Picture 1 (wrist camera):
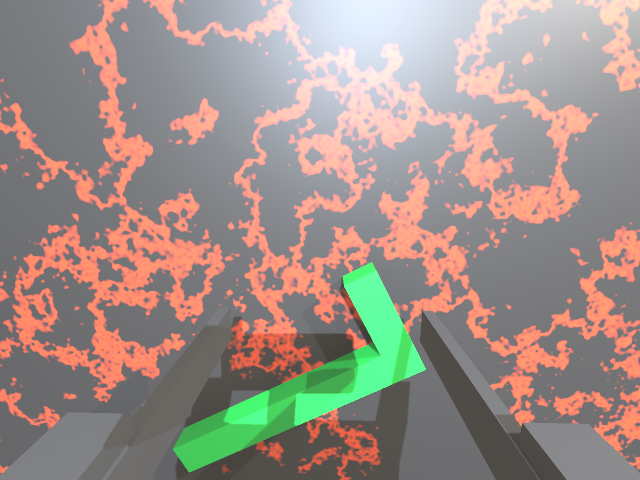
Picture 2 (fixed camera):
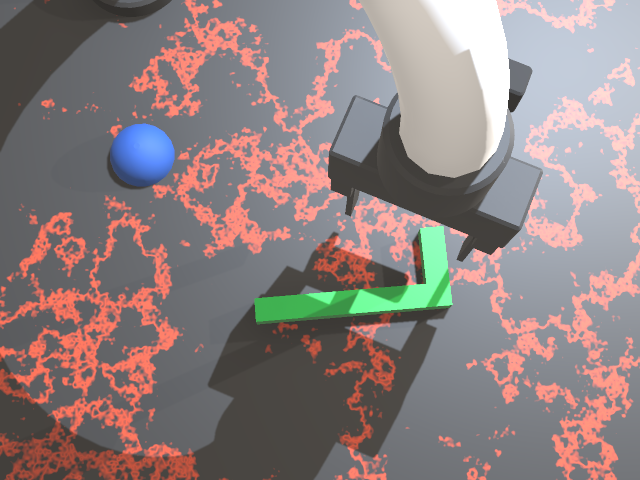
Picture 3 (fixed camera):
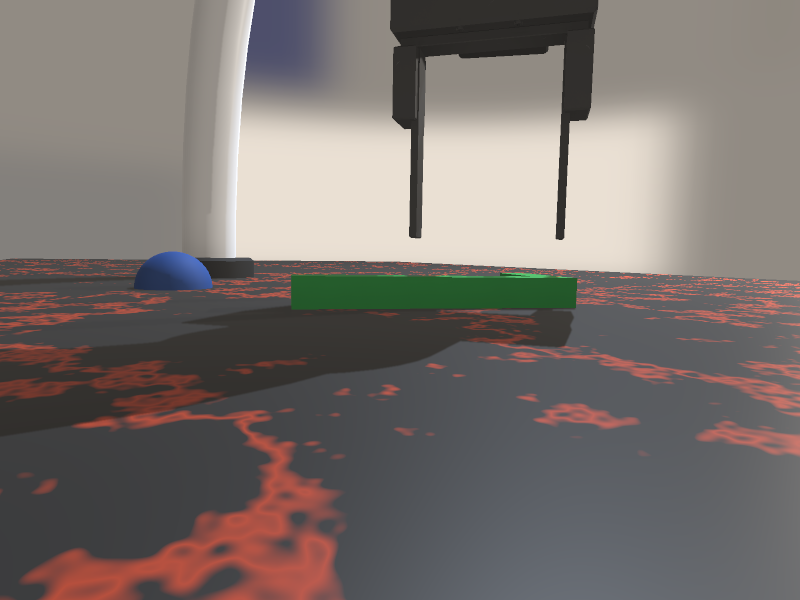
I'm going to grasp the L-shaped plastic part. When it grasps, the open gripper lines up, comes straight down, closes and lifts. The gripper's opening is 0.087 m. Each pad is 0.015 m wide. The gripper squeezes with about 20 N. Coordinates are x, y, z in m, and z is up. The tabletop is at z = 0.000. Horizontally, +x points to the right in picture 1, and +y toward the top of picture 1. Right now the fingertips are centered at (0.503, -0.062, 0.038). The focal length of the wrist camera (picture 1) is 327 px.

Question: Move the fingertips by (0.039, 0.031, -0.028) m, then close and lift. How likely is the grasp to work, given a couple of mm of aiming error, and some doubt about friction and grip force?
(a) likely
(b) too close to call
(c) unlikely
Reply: c

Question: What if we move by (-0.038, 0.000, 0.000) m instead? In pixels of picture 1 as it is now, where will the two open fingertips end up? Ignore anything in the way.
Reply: (149, 321) and (336, 324)

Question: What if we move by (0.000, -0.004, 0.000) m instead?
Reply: (231, 329) and (420, 332)

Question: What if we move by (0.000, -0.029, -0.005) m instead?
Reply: (237, 372) and (414, 375)

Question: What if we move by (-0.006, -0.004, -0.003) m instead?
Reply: (220, 327) and (404, 330)

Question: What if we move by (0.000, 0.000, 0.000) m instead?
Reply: (231, 321) and (420, 324)
